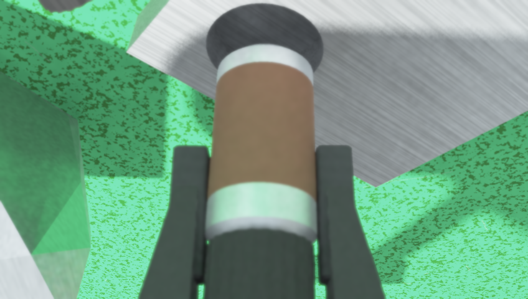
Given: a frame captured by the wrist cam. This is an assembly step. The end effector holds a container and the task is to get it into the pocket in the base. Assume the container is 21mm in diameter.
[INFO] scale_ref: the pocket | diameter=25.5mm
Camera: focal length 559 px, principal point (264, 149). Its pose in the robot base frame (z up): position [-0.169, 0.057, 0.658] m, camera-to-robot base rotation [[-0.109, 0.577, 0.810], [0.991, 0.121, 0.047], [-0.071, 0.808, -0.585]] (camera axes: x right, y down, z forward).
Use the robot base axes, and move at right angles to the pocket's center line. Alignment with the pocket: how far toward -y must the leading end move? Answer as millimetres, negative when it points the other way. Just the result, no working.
0.8
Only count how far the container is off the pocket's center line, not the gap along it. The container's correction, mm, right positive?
-0.6 mm
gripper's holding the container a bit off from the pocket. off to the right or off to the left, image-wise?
to the right
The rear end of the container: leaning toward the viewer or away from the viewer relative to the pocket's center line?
Away
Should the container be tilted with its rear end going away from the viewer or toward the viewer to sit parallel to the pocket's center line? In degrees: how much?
Toward, 6 degrees
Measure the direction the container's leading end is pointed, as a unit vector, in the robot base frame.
[-0.11, -0.06, -0.99]
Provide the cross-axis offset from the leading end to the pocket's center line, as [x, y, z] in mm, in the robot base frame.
[-4.5, -0.8, 0.0]
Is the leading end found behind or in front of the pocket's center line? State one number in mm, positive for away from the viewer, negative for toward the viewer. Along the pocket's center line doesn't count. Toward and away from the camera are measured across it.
4.5
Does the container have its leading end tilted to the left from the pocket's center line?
Yes
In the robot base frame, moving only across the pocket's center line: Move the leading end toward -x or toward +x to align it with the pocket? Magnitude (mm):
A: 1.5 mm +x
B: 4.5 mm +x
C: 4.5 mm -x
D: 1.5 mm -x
C
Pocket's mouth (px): (264, 50)
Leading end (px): (265, 68)
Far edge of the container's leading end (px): (262, 90)
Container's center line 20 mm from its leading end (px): (263, 147)
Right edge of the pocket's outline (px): (322, 55)
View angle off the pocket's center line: 44 degrees
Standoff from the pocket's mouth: 1.2 mm
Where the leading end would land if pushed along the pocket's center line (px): (265, 65)
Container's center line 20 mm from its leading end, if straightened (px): (258, 140)
